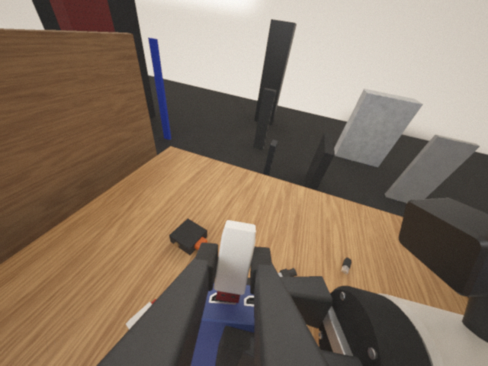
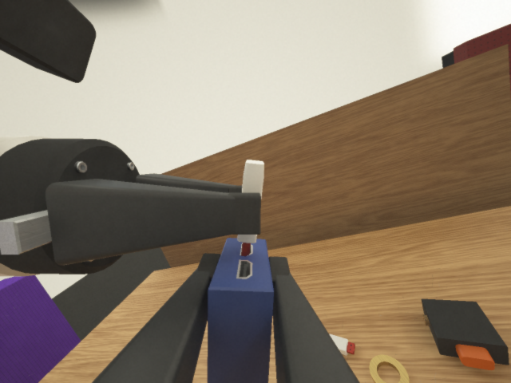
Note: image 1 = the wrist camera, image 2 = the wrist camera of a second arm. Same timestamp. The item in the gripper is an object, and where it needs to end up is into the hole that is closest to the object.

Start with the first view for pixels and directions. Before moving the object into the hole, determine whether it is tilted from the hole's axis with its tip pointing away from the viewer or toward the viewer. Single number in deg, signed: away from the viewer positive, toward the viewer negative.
-3
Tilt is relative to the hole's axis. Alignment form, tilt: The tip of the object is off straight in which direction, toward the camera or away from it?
The tip is off straight by 3° toward the camera.
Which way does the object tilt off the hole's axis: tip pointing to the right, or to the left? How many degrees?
left, 6 deg
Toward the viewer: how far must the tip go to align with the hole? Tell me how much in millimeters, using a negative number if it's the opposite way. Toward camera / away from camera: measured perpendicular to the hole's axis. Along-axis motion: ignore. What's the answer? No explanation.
-0.8
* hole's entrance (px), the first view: [223, 298]
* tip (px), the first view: [227, 298]
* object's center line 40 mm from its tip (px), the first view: [237, 241]
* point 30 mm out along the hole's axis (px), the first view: [224, 258]
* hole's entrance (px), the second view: [246, 249]
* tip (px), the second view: [245, 249]
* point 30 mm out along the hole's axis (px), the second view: [248, 198]
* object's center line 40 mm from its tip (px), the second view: [253, 180]
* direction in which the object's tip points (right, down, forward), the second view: [-0.11, 0.97, 0.24]
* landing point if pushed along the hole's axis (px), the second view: [245, 251]
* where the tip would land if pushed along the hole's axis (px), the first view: [227, 299]
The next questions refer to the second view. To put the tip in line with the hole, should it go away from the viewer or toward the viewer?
away
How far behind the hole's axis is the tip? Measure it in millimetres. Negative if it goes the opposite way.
-2.7
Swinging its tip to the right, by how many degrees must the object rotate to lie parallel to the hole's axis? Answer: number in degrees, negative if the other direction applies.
3
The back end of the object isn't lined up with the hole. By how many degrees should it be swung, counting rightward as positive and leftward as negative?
-3°
